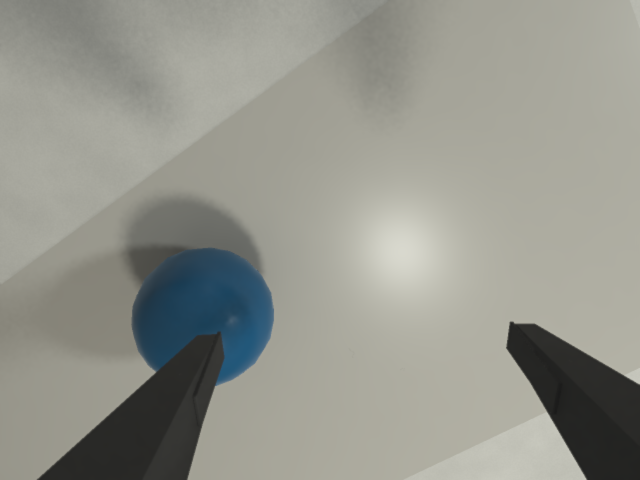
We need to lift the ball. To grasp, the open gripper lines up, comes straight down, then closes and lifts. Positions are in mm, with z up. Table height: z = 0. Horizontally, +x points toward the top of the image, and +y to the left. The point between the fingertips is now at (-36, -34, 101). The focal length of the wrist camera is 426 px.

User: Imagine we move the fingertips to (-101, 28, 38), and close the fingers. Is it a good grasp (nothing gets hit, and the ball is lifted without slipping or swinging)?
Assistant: No.

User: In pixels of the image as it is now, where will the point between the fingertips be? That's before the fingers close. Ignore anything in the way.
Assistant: (209, 379)

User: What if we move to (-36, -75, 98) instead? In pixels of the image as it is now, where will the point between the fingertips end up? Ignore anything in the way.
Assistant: (509, 331)

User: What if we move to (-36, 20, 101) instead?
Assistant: (160, 340)
